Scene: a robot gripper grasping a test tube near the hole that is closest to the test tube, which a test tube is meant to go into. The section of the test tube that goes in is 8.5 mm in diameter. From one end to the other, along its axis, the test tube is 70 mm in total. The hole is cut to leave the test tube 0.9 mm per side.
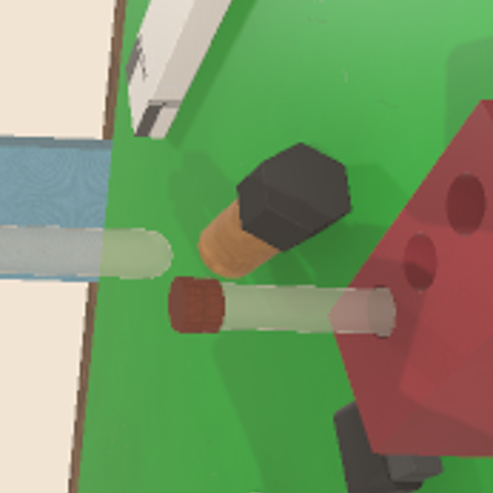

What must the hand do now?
It's lined up and straight, so push it straight in.
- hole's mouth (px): (419, 262)
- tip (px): (170, 254)
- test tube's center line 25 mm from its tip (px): (29, 250)
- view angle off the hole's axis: 60°
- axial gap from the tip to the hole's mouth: 44.1 mm
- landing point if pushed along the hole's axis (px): (419, 263)
